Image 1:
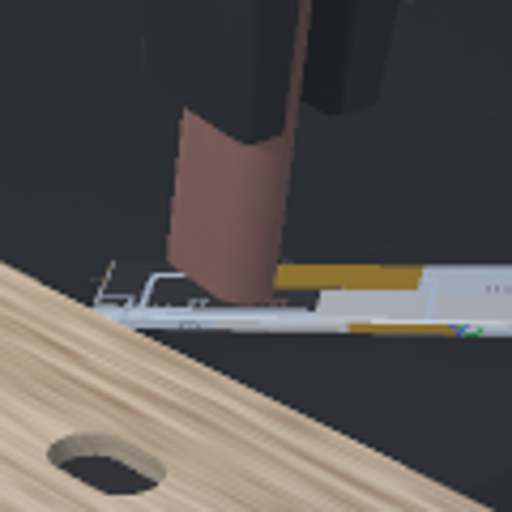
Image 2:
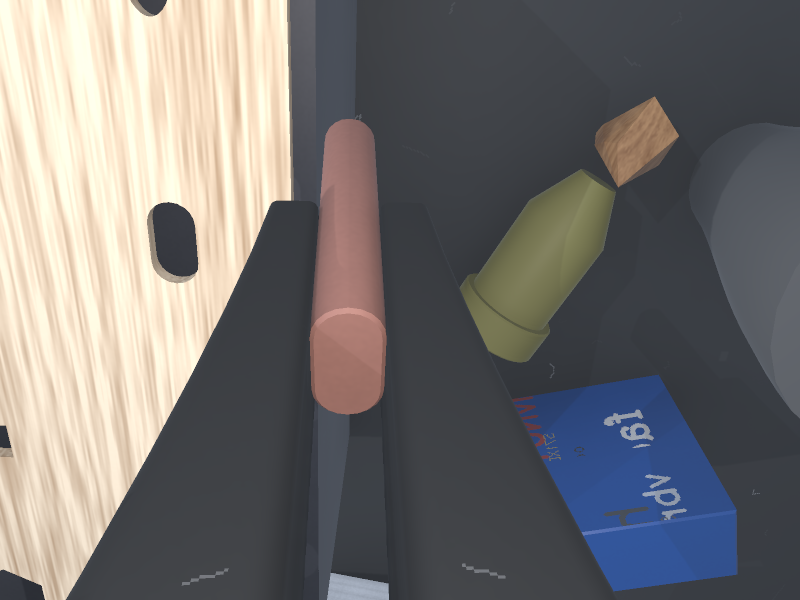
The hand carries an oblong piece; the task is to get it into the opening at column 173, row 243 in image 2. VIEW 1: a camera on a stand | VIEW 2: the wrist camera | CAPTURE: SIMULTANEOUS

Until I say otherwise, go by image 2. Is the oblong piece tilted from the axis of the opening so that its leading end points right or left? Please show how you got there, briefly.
Leading end at [349, 161]
30 mm back along its center line: [348, 278]
If it were straight, that would be at [326, 235]
The difference has a component of 19.7 px right
At about 9.14 px/mm, that's 19.7 / 9.14 = 2.2 mm
Its back end leans asin(2.2 / 30) = 4° that way, so its leading end points left
Final answer: Left

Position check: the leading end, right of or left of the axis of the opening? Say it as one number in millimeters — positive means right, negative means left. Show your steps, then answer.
Leading end at [349, 161], opening at [173, 243]
Gap along the axis ≈ 4.0 mm
Pushed straight in, it lands at [351, 154]
Its miss has a component of 186.8 px right
Scale that way ≈ 6.42 px/mm
Offset = 186.8 / 6.42 = 29.1 mm
Final answer: 29.1

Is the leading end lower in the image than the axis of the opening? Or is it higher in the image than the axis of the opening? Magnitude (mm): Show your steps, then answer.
Leading end at [349, 161], opening at [173, 243]
Gap along the axis ≈ 4.0 mm
Pushed straight in, it lands at [351, 154]
Its miss has a component of 90.3 px up in the image
Scale that way ≈ 6.21 px/mm
Offset = 90.3 / 6.21 = 14.5 mm
Final answer: 14.5 mm higher

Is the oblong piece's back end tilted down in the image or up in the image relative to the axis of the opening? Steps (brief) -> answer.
Leading end at [349, 161]
30 mm back along its center line: [348, 278]
If it were straight, that would be at [326, 235]
The difference has a component of 45.0 px down in the image
At about 8.47 px/mm, that's 45.0 / 8.47 = 5.3 mm
Its back end leans asin(5.3 / 30) = 10° that way, so its leading end points up in the image
Final answer: Down
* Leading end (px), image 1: [220, 275]
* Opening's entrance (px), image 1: [106, 463]
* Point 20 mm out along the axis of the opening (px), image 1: [87, 276]
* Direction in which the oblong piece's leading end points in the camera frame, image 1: [-0.07, 0.89, 0.45]
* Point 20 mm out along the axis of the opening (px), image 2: [127, 298]
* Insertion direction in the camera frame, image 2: [0.02, -0.44, 0.90]
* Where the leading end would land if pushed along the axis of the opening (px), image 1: [222, 309]

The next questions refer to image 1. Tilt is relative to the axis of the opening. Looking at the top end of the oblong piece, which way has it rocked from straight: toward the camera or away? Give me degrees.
Toward the camera, 5°

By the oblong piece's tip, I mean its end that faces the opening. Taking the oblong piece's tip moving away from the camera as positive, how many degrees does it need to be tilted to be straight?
-5°
